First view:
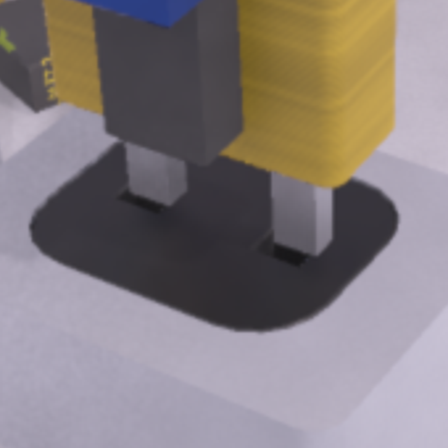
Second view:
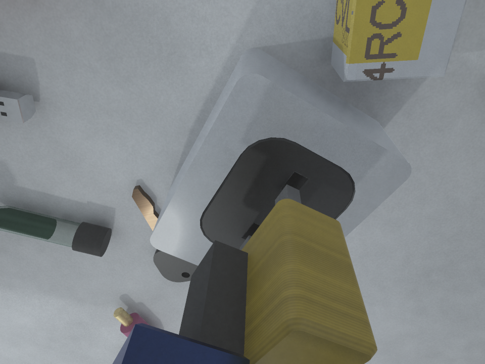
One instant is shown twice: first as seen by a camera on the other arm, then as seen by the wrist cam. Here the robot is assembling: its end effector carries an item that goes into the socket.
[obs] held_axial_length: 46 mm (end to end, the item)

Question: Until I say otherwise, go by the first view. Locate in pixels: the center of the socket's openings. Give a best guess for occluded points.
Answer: x=214, y=220
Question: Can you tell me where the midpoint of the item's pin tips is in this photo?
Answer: x=229, y=218
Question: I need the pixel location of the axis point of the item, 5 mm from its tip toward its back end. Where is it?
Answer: x=228, y=187
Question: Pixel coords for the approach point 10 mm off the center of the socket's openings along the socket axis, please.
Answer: x=210, y=157
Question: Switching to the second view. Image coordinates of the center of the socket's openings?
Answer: x=273, y=210
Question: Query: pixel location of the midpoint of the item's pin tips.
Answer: x=267, y=219
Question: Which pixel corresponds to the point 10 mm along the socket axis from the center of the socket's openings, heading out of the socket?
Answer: x=274, y=234
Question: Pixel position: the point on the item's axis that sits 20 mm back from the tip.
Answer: x=267, y=274
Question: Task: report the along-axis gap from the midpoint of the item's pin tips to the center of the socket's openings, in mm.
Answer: 2
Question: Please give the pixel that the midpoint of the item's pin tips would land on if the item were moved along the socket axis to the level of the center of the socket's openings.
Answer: x=267, y=216
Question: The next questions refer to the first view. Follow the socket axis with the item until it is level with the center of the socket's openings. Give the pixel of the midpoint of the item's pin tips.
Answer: x=230, y=228
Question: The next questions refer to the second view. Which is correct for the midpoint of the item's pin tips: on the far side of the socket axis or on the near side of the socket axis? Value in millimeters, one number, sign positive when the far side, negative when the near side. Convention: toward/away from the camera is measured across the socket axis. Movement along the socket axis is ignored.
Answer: 2
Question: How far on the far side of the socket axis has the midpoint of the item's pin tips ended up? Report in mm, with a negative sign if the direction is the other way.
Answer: 2
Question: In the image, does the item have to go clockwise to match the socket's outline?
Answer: Yes.
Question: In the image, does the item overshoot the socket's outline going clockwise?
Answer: No.
